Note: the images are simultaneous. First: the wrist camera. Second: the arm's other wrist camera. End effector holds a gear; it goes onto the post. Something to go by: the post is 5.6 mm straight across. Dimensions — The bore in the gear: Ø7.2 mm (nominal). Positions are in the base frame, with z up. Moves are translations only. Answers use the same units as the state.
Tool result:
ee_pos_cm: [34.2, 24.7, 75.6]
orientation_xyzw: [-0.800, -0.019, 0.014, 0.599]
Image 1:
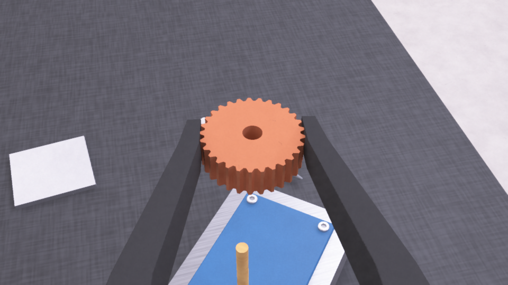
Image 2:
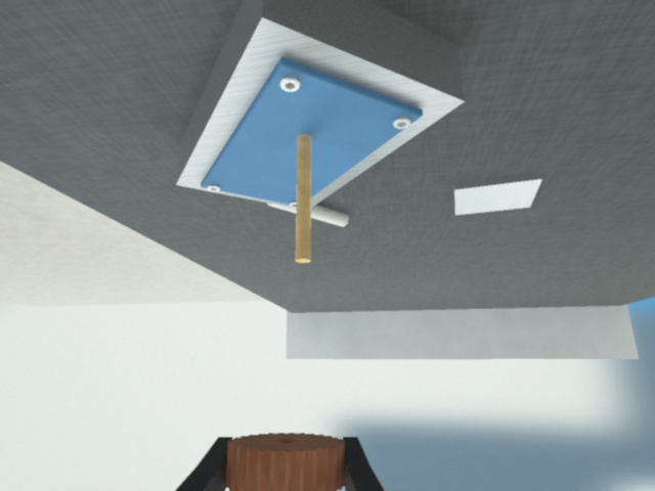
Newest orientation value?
[-0.800, -0.019, 0.014, 0.599]
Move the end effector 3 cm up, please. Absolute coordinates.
[34.2, 24.7, 78.6]
